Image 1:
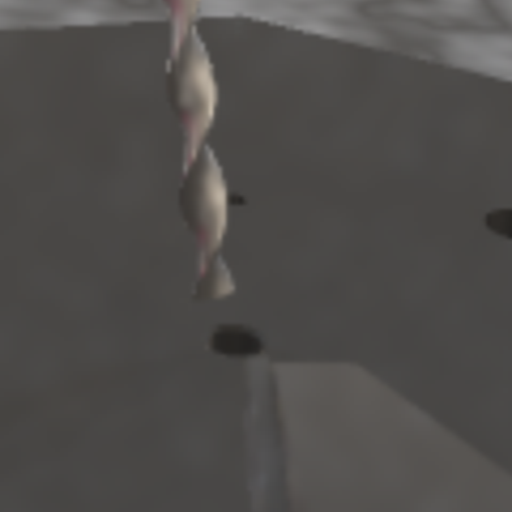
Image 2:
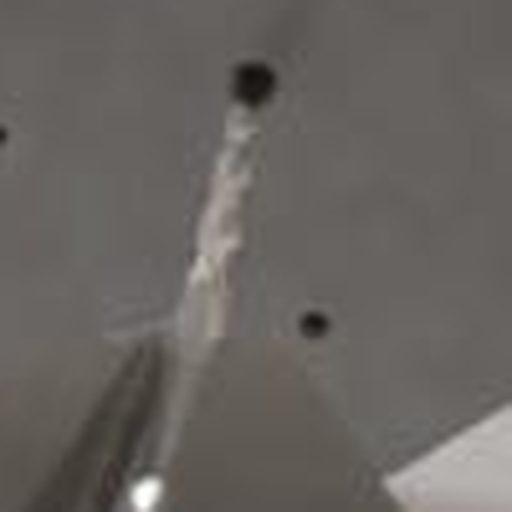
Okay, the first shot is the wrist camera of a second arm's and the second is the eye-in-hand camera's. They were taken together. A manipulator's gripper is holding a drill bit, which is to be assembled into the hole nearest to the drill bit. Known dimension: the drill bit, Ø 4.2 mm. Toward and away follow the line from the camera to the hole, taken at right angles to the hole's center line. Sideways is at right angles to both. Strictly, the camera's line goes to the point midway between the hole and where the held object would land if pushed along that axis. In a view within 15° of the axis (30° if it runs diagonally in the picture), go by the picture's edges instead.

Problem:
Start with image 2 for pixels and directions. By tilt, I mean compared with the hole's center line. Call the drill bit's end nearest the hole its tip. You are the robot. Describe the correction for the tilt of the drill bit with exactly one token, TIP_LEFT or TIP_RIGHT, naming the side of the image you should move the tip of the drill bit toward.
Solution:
TIP_RIGHT

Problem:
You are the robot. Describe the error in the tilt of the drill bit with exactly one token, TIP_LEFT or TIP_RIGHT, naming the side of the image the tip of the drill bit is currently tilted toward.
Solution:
TIP_LEFT

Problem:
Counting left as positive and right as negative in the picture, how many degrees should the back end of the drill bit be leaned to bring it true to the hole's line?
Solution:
5°

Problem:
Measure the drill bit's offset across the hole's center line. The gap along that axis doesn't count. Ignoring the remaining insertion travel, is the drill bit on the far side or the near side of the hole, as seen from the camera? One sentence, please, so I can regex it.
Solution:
It is on the far side.

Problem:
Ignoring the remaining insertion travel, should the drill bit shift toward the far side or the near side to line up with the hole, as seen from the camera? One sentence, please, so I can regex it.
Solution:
It should shift toward the near side.

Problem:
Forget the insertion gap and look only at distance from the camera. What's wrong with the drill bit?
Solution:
Too far from the camera.

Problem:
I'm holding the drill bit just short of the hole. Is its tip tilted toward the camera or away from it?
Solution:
Toward the camera.
